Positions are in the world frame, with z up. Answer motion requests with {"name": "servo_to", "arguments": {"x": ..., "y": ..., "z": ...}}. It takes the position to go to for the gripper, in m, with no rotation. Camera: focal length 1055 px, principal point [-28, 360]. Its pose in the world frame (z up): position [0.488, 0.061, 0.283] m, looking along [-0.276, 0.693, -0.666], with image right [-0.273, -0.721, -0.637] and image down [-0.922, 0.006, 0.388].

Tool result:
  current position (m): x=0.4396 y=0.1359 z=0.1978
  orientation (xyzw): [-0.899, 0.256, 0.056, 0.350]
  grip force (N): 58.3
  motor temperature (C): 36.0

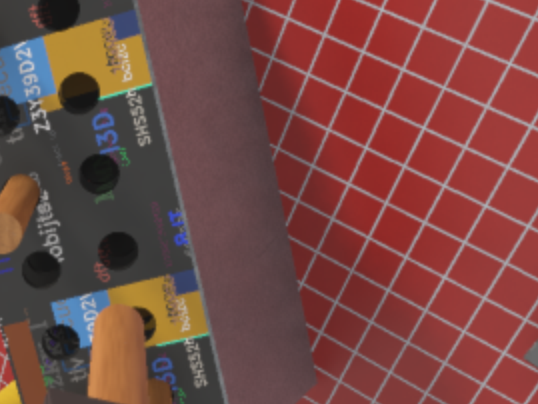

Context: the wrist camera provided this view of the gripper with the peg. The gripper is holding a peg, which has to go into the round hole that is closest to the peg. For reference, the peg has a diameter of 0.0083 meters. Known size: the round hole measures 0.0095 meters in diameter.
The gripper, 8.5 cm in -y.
{"name": "servo_to", "arguments": {"x": 0.4396, "y": 0.0509, "z": 0.1978}}
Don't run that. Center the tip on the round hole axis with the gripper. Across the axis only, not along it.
{"name": "servo_to", "arguments": {"x": 0.4349, "y": 0.1371, "z": 0.1986}}
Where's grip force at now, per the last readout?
58.3 N
